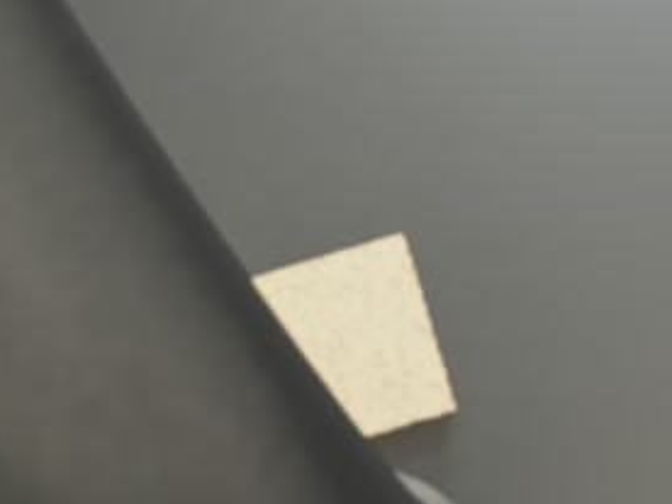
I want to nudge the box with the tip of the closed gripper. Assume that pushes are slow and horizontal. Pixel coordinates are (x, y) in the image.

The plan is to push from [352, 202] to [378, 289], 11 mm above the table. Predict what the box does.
It slides, and turns clockwise by about 10° (seen from above).
